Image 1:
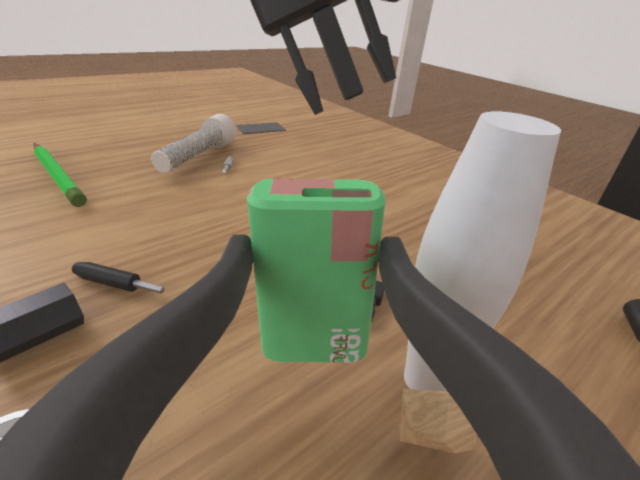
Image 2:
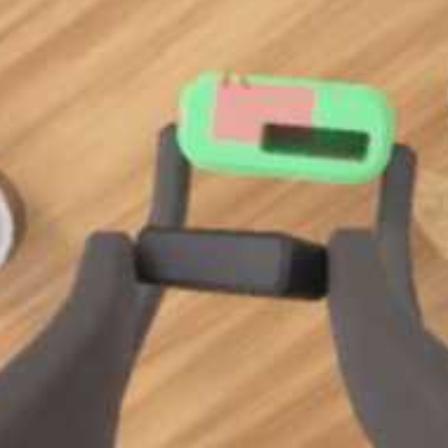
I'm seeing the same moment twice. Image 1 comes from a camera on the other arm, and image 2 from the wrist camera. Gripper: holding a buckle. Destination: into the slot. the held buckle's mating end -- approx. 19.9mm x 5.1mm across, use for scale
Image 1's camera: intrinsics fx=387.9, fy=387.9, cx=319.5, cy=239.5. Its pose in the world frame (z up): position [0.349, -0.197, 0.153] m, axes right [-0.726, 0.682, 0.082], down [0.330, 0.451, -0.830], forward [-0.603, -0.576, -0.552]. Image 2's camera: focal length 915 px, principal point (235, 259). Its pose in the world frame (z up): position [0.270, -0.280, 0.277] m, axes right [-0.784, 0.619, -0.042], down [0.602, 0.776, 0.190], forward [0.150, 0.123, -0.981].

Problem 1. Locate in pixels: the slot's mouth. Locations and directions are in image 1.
(337, 192)

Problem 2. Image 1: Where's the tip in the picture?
(354, 97)

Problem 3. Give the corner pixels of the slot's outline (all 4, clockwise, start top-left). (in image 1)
(302, 187), (370, 188), (373, 197), (301, 196)

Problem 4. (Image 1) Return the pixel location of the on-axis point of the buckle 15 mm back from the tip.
(326, 22)

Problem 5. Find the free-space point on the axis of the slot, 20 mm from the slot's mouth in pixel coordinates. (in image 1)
(340, 125)

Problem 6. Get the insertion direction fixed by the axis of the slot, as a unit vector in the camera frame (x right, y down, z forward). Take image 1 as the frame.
[-0.02, 0.84, 0.55]

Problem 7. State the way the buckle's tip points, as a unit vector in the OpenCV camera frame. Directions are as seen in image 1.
[0.40, 0.87, 0.30]

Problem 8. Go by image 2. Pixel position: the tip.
(306, 279)

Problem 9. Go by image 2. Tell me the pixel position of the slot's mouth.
(314, 142)

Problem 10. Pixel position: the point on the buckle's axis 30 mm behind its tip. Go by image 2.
(212, 259)

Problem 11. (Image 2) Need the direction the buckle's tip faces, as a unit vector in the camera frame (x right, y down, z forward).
[0.48, 0.11, 0.87]

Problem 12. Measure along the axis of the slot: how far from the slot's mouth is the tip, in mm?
32 mm

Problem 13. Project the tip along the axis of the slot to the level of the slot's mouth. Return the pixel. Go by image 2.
(311, 247)

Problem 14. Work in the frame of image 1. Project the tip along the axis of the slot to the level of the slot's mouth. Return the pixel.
(346, 228)

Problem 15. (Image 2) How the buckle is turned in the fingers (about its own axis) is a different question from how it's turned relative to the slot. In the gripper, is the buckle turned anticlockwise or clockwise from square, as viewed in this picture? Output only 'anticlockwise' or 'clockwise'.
clockwise

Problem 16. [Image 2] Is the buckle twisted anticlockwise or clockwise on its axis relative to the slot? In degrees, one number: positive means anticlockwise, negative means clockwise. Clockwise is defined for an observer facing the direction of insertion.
3

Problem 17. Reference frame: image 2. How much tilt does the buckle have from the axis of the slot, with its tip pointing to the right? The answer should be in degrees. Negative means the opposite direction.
23

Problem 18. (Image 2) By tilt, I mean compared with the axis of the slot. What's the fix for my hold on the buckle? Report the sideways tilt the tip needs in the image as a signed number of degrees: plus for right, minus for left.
-23°

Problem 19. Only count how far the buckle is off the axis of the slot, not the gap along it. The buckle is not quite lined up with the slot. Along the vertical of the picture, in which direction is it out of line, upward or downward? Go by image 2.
Downward

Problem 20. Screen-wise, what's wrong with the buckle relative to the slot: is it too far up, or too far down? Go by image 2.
It's too far down on the screen.

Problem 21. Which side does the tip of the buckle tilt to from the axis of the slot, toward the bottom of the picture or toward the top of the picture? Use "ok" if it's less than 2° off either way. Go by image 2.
Down
